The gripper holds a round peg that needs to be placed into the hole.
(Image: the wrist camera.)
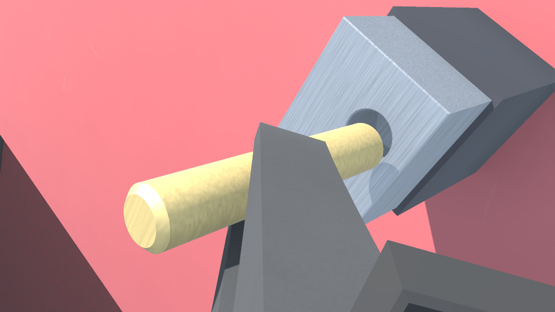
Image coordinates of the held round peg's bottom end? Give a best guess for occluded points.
[365, 145]

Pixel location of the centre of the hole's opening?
[367, 136]

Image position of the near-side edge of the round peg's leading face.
[380, 141]

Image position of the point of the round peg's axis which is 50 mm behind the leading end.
[260, 180]

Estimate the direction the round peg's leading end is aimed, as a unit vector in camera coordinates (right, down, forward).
[0.67, -0.20, 0.72]

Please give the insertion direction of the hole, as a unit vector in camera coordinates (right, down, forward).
[0.67, -0.20, 0.72]

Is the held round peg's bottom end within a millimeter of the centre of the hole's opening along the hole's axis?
no

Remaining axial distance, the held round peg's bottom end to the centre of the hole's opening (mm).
7.0 mm

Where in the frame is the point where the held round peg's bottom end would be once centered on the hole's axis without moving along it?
[355, 139]

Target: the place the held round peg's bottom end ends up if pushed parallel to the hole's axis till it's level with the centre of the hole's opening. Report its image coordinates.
[376, 141]

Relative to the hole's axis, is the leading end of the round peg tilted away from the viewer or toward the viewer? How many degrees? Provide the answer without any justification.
0°

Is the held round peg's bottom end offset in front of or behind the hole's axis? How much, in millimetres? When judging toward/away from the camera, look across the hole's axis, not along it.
in front, 2.9 mm

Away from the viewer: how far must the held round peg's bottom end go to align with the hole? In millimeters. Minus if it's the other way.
2.9

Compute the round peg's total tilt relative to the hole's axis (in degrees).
0°
